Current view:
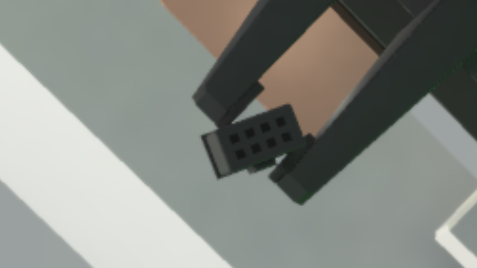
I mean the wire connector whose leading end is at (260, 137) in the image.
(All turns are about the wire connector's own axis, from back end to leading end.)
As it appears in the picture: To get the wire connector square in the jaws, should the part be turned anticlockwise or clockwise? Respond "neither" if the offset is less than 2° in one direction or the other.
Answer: Anticlockwise
